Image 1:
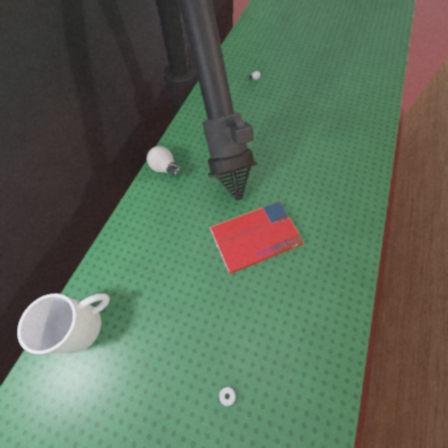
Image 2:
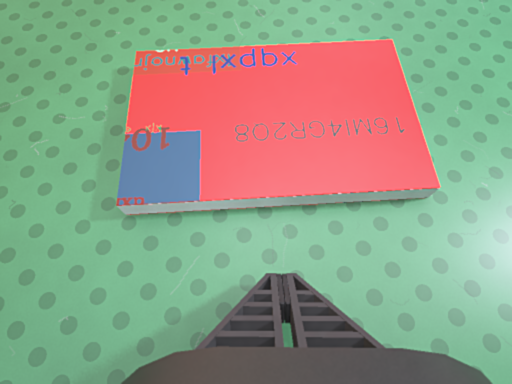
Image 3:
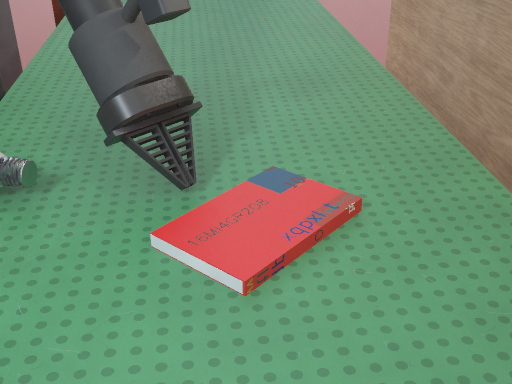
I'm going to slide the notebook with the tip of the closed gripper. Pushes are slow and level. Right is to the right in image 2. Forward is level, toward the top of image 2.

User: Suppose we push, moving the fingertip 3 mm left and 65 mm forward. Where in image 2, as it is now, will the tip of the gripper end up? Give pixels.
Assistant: (270, 150)

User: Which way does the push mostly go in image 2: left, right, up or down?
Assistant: up

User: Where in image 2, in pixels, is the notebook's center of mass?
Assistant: (271, 119)

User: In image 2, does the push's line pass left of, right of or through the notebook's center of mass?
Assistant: Through it

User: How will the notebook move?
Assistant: It slides along with almost no turn.

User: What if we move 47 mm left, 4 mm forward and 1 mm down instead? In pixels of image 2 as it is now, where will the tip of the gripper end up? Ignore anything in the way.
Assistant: (171, 274)

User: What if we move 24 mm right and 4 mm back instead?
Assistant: (338, 291)
